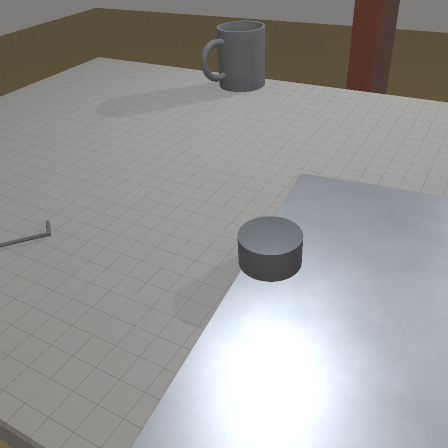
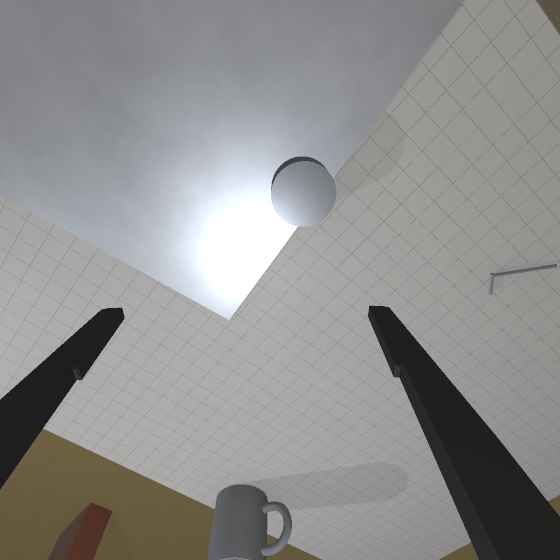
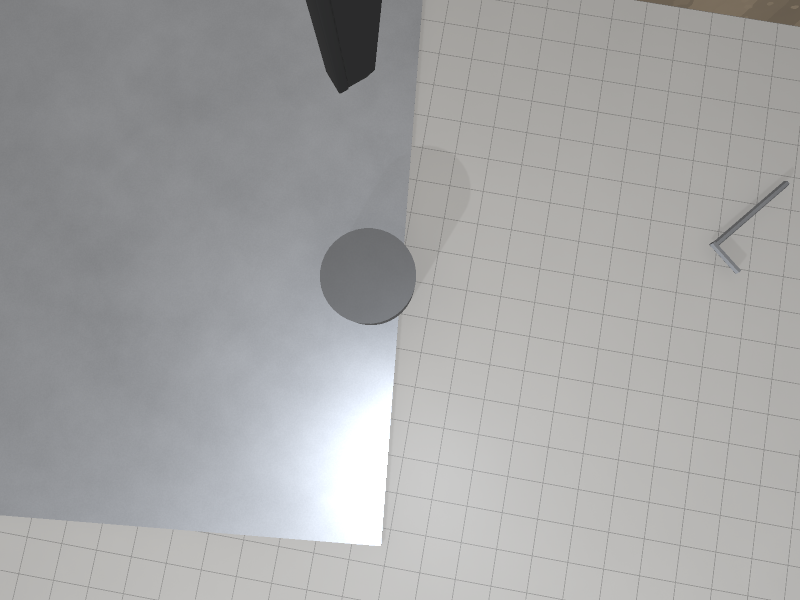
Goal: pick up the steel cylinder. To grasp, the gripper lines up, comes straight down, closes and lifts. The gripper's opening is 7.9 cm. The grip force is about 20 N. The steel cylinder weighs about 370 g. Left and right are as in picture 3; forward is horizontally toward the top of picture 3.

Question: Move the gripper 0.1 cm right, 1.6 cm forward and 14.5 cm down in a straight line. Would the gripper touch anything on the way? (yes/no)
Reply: no
